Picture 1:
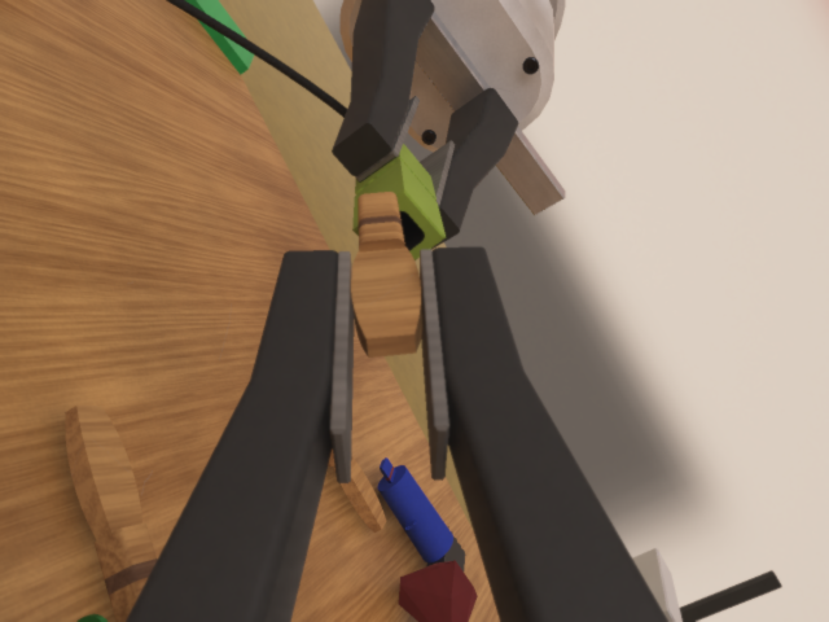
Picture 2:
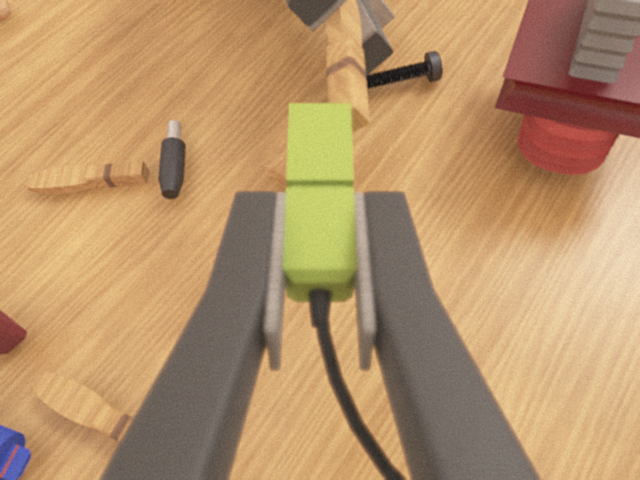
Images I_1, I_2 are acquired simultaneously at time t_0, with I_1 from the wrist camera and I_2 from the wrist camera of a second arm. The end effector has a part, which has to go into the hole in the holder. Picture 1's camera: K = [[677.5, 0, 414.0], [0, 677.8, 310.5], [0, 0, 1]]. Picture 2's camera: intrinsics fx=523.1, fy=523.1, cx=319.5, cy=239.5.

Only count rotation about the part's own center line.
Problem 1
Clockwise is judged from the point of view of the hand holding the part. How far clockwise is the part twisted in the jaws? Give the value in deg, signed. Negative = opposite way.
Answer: -4
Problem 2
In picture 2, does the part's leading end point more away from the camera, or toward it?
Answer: toward
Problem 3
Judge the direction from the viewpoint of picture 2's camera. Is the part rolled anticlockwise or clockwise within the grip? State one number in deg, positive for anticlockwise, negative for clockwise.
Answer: -4
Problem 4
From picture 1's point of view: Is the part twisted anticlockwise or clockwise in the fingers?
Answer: anticlockwise
